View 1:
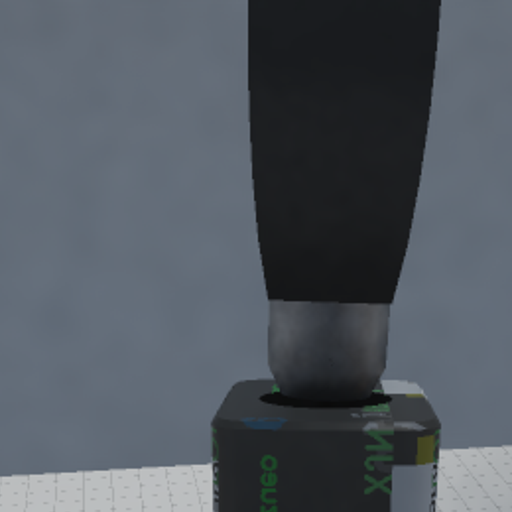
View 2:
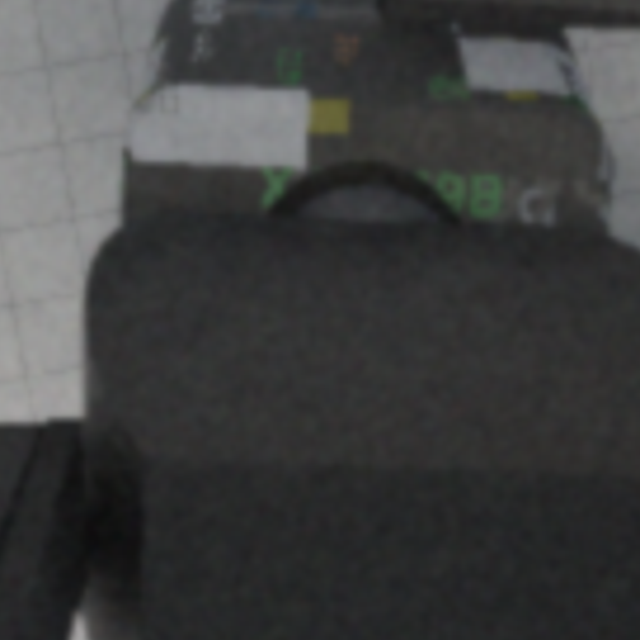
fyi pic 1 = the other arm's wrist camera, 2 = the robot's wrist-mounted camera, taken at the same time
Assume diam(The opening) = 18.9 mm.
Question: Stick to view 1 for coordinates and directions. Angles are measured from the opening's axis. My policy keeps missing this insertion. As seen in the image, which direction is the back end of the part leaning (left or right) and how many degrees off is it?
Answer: Right, 2 degrees
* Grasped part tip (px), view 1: (325, 393)
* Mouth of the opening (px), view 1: (325, 398)
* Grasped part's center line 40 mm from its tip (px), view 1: (340, 68)
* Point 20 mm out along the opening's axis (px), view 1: (328, 245)
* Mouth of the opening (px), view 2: (362, 268)
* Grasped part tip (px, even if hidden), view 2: (362, 271)
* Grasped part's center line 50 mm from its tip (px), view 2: (383, 453)
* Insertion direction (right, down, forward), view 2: [0.00, -0.37, 0.93]
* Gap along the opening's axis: 0.07 cm
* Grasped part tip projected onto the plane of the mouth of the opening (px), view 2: (362, 269)
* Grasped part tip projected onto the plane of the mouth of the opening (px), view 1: (325, 398)
